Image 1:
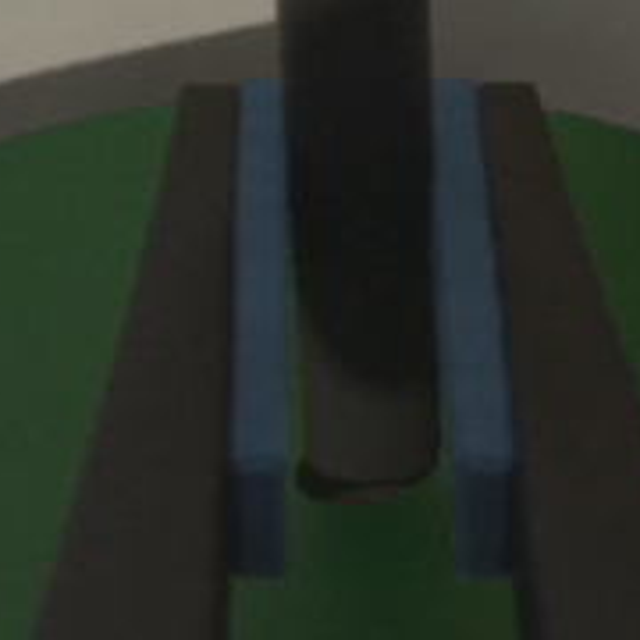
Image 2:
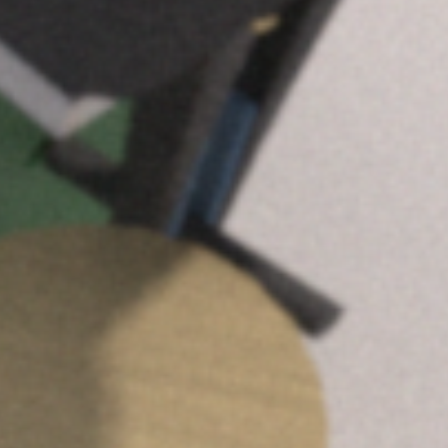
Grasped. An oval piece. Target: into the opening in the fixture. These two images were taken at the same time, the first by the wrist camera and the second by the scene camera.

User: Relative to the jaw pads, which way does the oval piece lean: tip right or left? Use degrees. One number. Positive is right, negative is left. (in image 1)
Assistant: 2
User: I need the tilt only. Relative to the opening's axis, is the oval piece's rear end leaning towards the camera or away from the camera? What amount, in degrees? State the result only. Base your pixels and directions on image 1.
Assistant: 4° towards
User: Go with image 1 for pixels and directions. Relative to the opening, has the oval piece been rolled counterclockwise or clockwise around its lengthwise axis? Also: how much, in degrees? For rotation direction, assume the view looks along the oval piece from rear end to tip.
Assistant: 17° clockwise
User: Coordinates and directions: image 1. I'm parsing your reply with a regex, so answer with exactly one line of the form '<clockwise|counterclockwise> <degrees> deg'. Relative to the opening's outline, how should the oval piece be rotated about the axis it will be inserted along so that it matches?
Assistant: counterclockwise 17 deg
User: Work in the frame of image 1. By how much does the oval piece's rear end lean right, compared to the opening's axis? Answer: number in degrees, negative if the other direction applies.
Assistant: -1
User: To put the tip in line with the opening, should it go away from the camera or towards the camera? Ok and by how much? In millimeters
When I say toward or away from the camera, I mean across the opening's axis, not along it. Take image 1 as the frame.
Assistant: 1.0 mm away
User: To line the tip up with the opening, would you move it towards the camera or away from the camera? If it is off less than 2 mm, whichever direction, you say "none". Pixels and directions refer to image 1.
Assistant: none
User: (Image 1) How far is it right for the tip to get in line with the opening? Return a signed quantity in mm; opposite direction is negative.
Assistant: -0.3
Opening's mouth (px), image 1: x=368, y=464
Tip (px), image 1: x=373, y=450
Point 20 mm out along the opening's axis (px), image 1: x=364, y=181
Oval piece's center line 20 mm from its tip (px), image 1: x=361, y=181
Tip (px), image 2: x=58, y=150
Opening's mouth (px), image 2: x=46, y=146
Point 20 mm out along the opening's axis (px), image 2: x=156, y=228
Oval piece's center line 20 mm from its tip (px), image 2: x=172, y=224
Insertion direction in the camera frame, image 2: [-0.74, -0.60, 0.30]
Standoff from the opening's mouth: 2.2 mm
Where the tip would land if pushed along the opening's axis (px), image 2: x=46, y=141
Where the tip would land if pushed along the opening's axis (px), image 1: x=373, y=479
